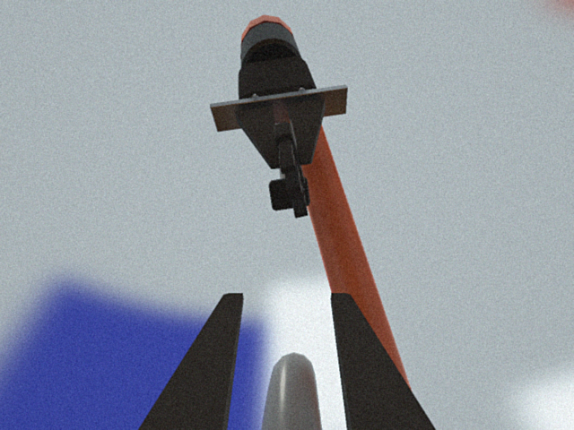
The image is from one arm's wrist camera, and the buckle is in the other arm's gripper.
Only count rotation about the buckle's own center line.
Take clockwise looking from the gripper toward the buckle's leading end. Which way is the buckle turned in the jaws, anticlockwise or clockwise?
Clockwise

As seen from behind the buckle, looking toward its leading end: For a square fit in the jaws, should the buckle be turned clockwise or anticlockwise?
Anticlockwise

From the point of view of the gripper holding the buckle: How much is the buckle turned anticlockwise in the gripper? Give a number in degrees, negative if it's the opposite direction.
-8.2
